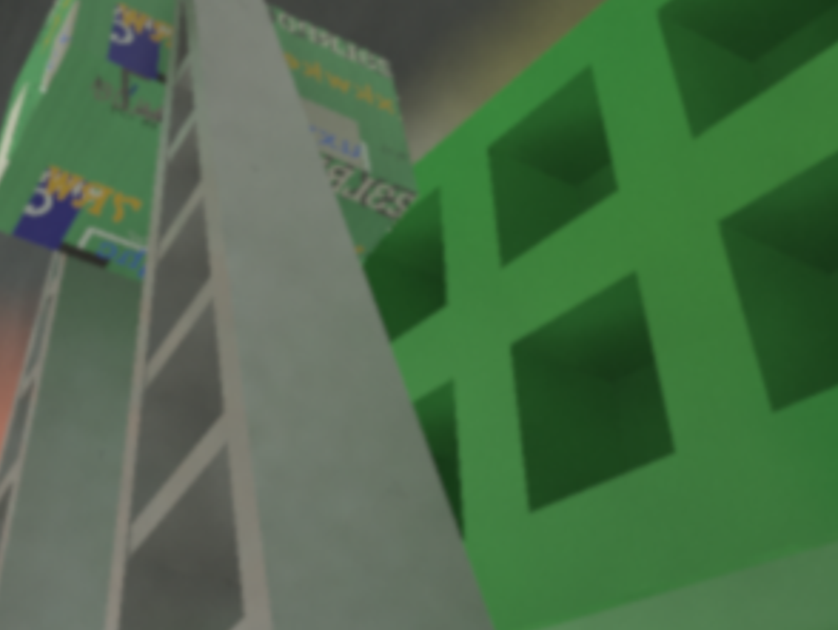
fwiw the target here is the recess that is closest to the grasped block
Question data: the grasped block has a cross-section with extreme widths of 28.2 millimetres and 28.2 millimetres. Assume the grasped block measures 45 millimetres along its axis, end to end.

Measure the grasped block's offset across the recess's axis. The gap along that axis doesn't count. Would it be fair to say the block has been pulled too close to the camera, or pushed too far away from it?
pulled
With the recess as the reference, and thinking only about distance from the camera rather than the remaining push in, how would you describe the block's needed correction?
Further from the camera
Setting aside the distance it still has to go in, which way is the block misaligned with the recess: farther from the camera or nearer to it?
Nearer
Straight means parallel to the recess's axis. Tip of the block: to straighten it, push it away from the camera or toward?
Away
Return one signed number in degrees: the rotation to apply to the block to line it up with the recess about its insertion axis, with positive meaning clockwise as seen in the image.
13
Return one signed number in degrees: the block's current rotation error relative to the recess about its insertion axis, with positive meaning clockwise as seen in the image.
-13
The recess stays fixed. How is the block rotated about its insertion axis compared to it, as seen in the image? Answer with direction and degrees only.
counterclockwise 13 degrees
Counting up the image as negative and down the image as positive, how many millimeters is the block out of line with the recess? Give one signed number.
-13.6 mm
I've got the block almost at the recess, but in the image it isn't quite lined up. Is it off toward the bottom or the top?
top
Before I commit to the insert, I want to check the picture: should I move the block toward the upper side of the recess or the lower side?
Move it toward the lower side in the picture.
